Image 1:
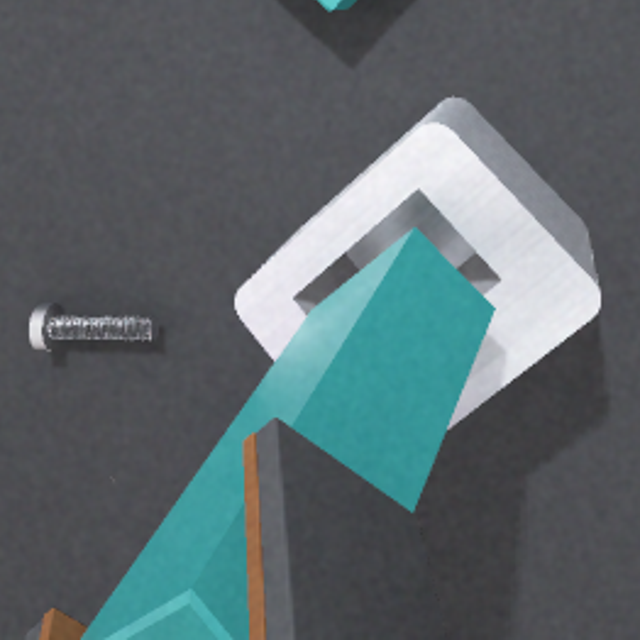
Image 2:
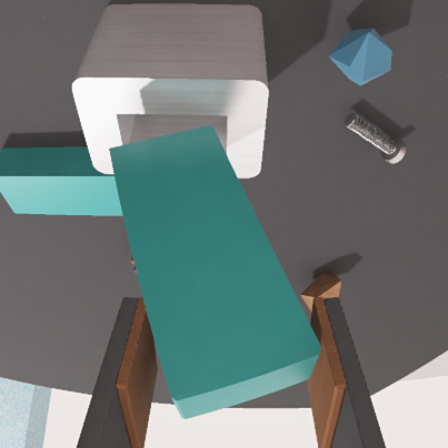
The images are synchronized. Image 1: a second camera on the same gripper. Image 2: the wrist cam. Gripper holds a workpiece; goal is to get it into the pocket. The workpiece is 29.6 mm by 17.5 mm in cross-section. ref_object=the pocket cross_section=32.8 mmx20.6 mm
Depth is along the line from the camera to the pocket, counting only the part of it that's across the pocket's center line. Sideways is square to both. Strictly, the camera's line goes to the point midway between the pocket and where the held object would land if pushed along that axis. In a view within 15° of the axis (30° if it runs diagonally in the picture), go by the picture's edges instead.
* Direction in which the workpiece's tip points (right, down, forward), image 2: [-0.32, -0.60, 0.73]

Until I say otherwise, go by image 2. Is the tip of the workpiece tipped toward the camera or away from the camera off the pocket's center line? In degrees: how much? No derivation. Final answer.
Away, 8°

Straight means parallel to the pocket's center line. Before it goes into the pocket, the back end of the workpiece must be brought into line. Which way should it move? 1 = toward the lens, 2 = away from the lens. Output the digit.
2
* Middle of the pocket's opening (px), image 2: [173, 139]

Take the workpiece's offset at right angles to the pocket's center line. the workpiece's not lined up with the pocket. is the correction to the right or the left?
to the right
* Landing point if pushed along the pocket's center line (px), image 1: [406, 290]

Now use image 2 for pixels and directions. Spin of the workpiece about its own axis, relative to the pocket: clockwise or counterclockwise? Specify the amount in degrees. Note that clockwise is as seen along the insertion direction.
Counterclockwise, 1°
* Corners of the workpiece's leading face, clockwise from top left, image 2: [111, 147], [209, 125], [211, 165], [121, 186]
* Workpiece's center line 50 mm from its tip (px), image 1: [266, 542]

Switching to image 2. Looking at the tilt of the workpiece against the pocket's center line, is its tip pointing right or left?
Left

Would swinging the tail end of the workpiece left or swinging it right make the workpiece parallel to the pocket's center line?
Left

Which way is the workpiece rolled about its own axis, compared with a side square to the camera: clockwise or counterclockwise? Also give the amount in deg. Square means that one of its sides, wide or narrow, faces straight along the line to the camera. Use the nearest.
Clockwise, 7°
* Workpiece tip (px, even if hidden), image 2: [163, 157]
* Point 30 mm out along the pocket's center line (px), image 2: [163, 221]
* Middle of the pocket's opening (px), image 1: [392, 289]
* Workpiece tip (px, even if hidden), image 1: [398, 306]
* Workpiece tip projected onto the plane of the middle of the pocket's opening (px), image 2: [166, 135]

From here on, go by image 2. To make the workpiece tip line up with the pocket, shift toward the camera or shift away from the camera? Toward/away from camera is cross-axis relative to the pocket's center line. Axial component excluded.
Away
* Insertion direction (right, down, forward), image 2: [0.01, -0.69, 0.73]
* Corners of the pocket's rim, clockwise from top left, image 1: [292, 298], [418, 187], [502, 280], [367, 389]
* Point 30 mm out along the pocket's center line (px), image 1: [361, 354]

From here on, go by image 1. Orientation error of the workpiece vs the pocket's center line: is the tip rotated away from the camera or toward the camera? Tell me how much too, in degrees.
Toward, 20°

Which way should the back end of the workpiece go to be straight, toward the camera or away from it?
Toward the camera, by 20°.
